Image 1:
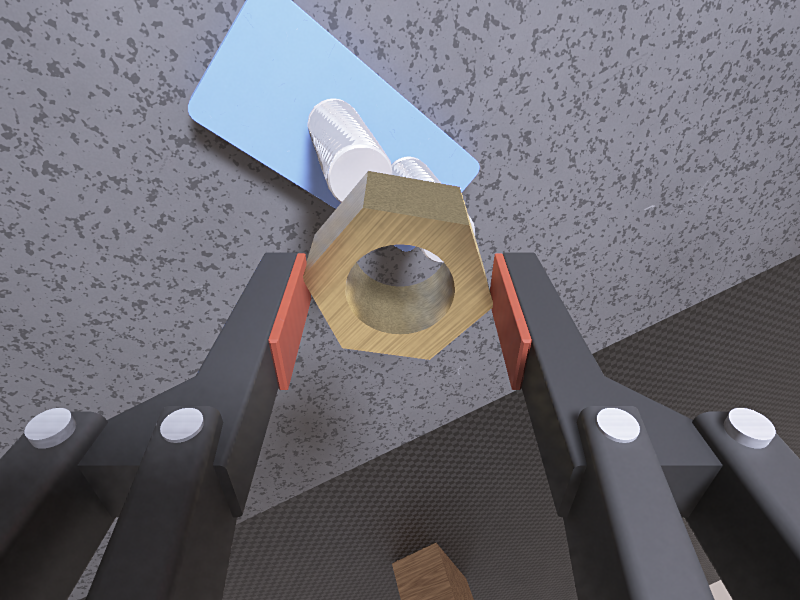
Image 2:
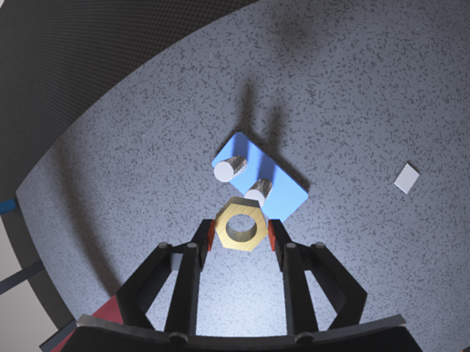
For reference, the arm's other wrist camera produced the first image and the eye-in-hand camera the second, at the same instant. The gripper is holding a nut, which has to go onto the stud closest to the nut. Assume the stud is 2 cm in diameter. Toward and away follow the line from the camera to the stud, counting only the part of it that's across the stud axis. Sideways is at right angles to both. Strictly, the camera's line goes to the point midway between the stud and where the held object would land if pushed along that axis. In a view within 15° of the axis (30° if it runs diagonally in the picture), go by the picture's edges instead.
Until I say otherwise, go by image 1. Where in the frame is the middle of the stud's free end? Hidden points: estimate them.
(361, 178)
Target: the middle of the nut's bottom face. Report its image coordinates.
(400, 247)
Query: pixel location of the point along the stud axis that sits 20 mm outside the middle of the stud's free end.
(376, 207)
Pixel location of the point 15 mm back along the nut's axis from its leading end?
(400, 286)
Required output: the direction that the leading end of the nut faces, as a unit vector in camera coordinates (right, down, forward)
[0.00, -0.59, 0.81]
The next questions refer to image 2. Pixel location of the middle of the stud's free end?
(254, 199)
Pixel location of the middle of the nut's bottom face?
(241, 218)
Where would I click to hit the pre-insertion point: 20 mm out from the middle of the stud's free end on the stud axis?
(248, 206)
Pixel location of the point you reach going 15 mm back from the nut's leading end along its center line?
(241, 227)
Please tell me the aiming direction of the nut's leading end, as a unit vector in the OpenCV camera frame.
[0.00, -0.22, 0.97]
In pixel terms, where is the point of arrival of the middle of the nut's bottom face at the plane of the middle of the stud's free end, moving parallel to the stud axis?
(254, 201)
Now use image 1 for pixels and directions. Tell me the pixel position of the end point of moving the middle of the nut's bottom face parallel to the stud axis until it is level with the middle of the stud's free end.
(360, 173)
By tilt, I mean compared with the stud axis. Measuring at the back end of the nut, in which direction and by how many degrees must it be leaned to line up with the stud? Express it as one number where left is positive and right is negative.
-14°
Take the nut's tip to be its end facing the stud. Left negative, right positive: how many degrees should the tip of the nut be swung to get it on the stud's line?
-14°
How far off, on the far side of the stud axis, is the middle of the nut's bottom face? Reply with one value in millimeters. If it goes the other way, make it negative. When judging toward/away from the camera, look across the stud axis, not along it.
-1.4
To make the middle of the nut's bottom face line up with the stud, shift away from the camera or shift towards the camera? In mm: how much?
Away, 1.4 mm
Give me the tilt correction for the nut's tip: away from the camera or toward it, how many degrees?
Toward the camera, 7°
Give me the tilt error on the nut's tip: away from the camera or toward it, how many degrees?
Away from the camera, 7°
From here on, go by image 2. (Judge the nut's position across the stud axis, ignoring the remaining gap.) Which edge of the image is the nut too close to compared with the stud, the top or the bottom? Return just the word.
bottom
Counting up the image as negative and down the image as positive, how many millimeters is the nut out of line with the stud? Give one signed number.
+1.6 mm
